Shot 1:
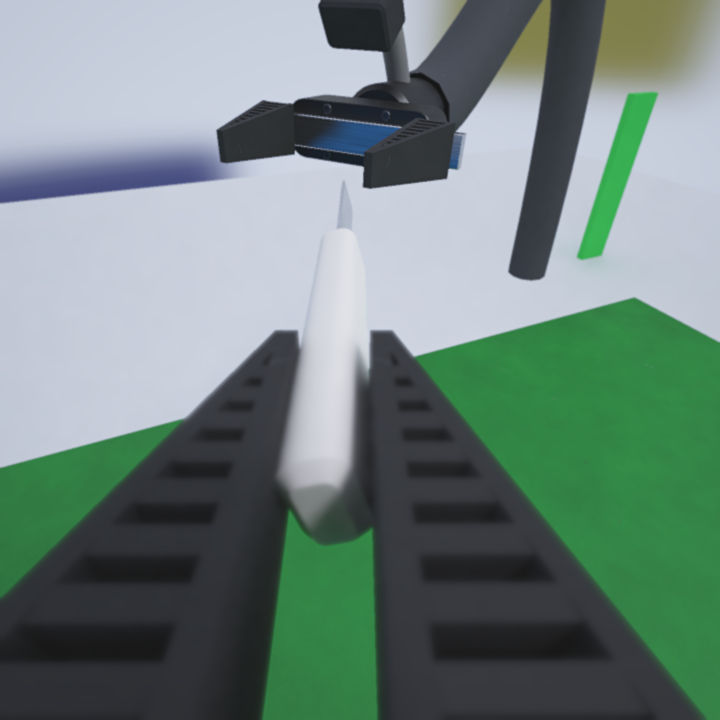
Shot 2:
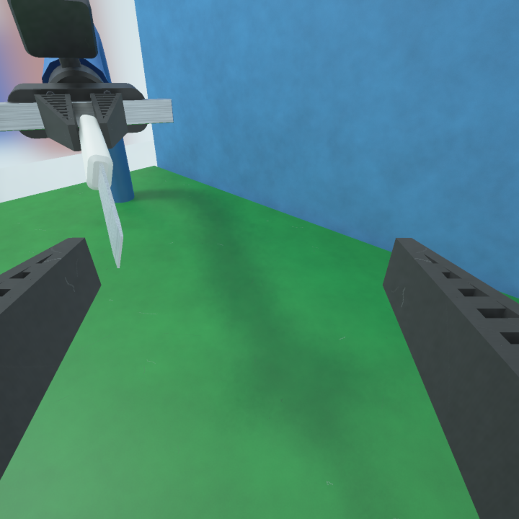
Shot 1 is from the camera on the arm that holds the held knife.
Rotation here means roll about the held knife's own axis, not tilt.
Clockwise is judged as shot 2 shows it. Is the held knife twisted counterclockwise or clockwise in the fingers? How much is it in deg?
clockwise, 16°

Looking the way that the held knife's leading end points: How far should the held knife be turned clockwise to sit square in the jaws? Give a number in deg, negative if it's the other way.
16

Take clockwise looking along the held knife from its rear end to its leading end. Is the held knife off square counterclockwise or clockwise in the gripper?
counterclockwise

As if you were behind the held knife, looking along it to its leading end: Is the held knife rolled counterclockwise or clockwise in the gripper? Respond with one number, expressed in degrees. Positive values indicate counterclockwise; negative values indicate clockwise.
16
